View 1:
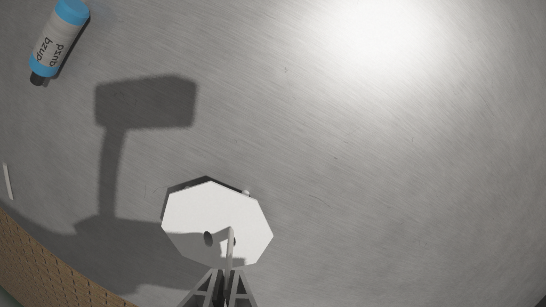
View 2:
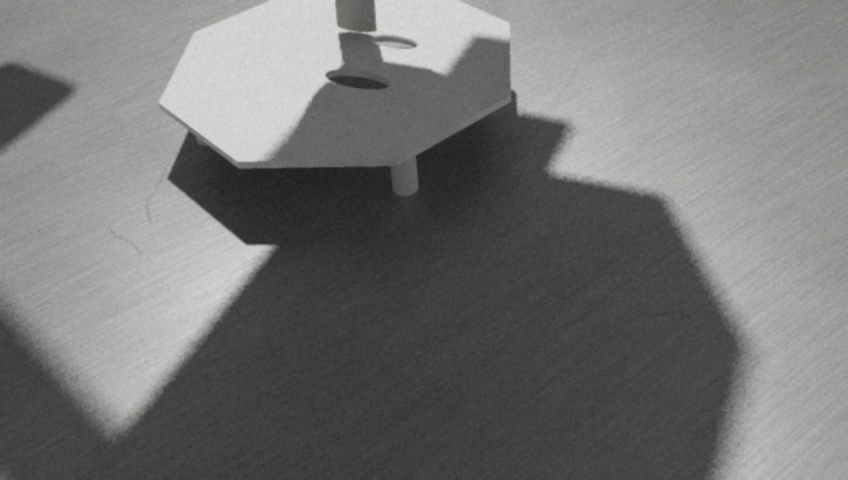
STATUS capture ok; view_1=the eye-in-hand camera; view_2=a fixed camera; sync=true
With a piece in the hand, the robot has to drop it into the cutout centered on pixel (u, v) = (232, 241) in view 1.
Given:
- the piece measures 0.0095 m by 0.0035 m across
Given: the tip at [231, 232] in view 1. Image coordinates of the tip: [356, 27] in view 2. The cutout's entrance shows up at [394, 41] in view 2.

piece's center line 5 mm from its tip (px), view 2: [355, 5]
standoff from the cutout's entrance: 2 mm
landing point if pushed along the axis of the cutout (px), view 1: [231, 231]
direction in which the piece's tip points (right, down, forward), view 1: [-0.08, -0.38, 0.92]
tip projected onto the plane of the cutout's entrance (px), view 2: [357, 34]

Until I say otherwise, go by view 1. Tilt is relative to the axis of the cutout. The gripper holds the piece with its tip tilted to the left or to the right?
The tip is tilted to the left.

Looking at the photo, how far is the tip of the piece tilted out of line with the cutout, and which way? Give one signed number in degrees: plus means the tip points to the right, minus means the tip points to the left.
-5°
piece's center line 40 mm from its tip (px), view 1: [227, 282]

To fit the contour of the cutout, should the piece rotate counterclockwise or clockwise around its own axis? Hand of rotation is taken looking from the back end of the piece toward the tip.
clockwise

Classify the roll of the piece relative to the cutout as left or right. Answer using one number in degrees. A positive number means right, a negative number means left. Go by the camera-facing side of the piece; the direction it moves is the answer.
-3

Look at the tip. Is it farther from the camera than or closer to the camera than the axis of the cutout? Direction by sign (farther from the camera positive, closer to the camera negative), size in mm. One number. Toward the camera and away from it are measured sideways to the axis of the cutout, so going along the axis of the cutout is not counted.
-9

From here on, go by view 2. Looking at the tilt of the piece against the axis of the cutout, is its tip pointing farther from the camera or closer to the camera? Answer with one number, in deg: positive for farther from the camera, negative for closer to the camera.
-4

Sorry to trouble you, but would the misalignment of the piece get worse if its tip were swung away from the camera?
No
